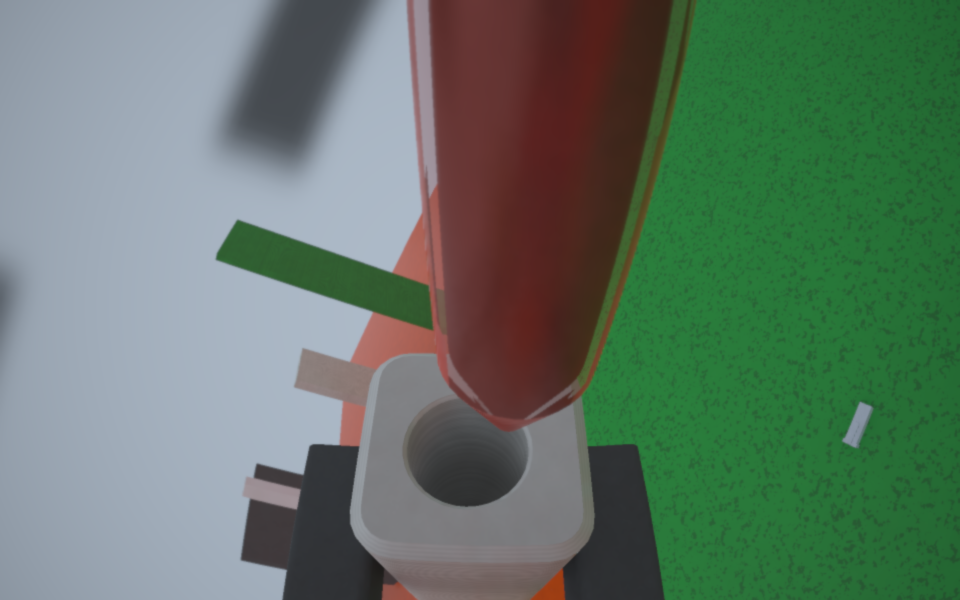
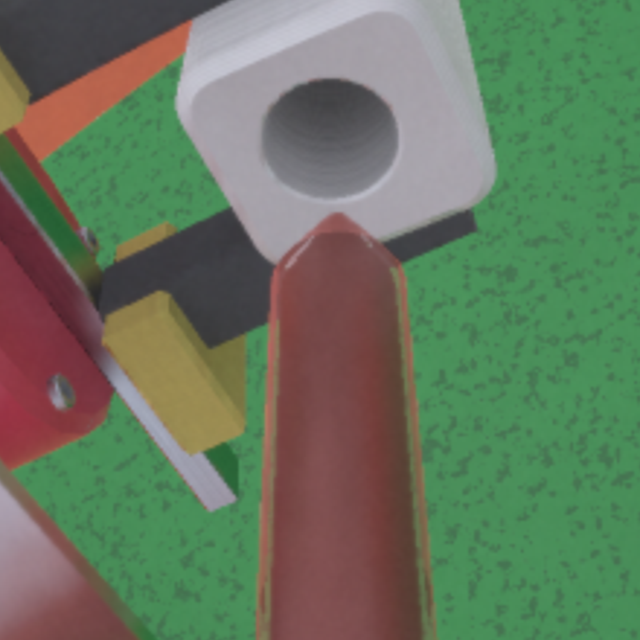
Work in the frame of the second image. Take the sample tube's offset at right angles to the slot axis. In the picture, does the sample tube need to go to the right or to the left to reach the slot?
It needs to go to the left.
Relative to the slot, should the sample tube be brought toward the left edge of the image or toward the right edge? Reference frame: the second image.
It should be brought toward the left edge.
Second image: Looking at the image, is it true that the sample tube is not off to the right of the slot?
No
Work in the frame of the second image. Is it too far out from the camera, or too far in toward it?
Too far out from the camera, 4.7 mm.
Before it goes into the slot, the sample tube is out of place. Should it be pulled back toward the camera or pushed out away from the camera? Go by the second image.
Pulled back
